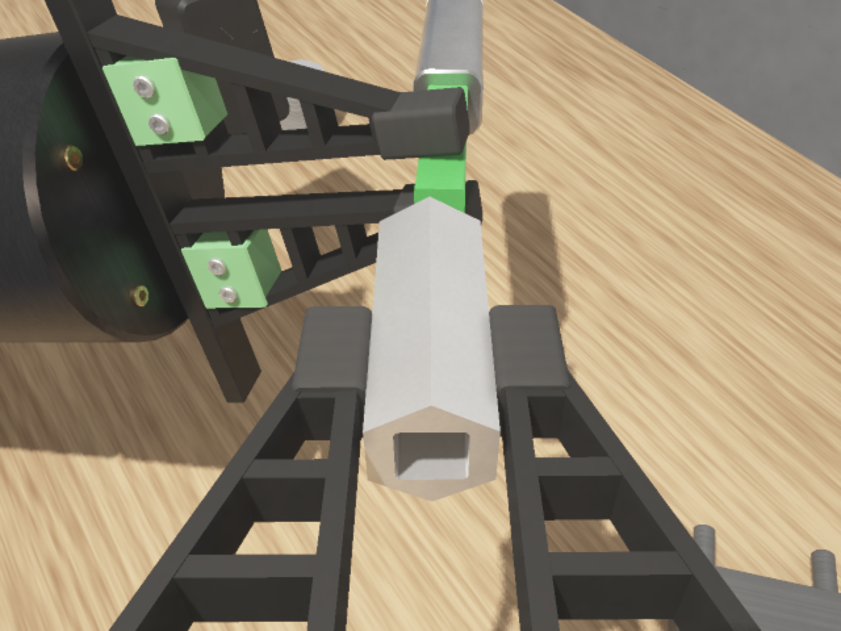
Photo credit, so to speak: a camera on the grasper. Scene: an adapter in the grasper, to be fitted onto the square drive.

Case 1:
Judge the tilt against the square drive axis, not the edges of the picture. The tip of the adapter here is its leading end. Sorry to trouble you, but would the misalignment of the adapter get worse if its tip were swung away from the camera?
No

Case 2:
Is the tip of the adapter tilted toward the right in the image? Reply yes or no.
no

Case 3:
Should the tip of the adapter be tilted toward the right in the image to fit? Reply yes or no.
yes

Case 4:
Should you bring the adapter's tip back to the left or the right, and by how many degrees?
The right, 3°

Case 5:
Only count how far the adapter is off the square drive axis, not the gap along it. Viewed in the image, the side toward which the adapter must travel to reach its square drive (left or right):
Right

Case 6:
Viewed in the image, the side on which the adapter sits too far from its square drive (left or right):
Left

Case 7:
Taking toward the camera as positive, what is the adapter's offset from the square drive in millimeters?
-1 mm

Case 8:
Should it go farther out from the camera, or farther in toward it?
Farther in toward the camera, 1 mm.
